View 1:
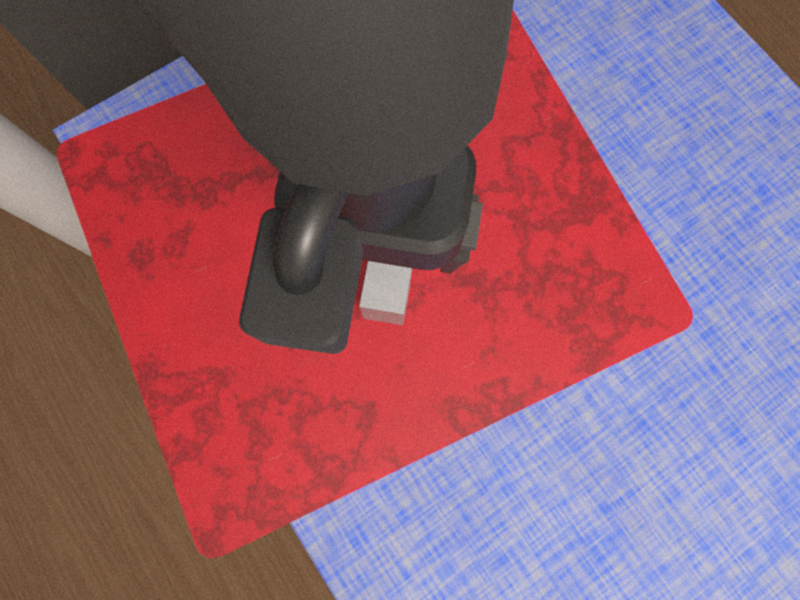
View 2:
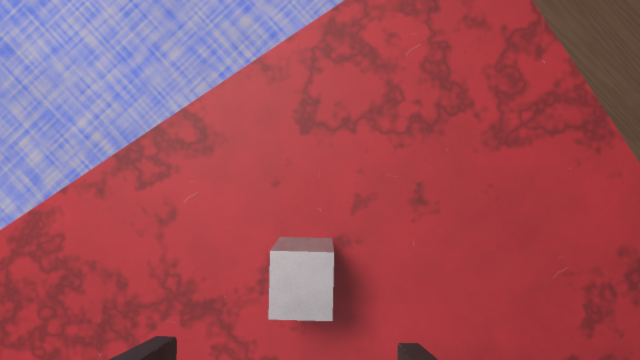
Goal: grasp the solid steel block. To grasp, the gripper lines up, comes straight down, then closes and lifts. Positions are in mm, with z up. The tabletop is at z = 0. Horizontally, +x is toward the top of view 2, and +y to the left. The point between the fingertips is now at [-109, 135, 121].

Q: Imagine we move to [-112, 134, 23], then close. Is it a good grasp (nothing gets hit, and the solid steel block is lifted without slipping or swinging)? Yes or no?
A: Yes

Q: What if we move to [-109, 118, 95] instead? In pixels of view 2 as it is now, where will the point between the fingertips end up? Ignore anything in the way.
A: [338, 324]

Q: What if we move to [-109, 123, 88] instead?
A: [324, 317]

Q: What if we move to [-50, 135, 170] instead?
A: [262, 155]

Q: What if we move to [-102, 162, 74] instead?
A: [232, 290]
